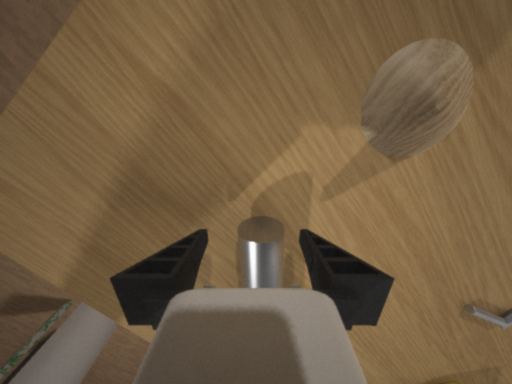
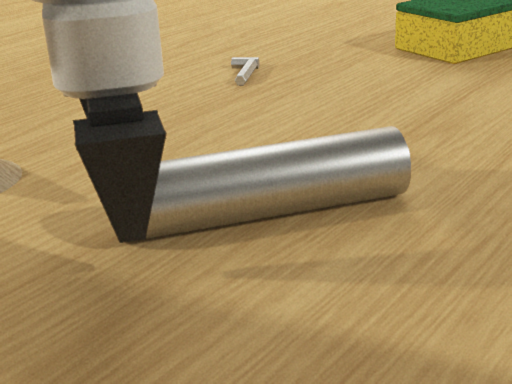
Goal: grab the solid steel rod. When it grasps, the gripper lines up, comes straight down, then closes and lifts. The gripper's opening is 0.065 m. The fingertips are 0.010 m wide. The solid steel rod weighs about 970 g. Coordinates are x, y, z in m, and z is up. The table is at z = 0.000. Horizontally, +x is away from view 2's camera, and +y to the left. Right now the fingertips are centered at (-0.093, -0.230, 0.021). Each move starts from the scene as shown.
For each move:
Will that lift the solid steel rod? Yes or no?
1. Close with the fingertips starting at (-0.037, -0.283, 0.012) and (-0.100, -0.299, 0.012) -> Yes
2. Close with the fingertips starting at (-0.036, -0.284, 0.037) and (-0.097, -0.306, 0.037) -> No
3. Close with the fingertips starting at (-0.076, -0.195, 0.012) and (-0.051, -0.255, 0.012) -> No
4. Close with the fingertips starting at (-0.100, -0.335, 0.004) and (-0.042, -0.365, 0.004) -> No
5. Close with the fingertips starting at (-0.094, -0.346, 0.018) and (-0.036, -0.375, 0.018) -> No
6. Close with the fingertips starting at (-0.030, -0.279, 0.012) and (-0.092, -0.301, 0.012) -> Yes
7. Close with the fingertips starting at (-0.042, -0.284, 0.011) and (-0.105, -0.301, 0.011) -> Yes
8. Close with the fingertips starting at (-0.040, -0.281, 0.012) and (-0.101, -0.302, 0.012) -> Yes
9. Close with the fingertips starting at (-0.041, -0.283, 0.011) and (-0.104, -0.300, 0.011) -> Yes
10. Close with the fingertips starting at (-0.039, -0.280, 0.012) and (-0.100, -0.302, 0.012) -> Yes
